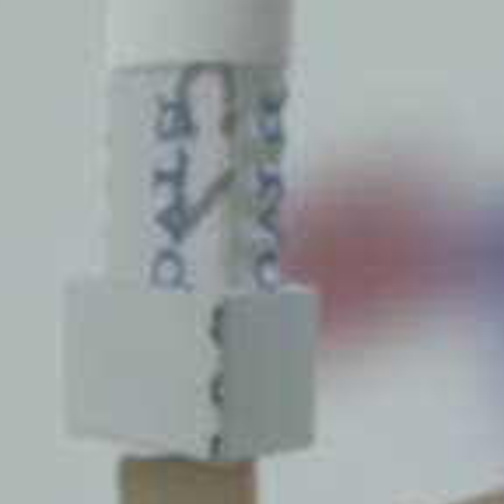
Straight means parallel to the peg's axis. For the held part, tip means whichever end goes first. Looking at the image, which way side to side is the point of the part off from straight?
Left
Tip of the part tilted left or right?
Left
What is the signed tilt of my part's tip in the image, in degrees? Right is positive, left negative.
-3°
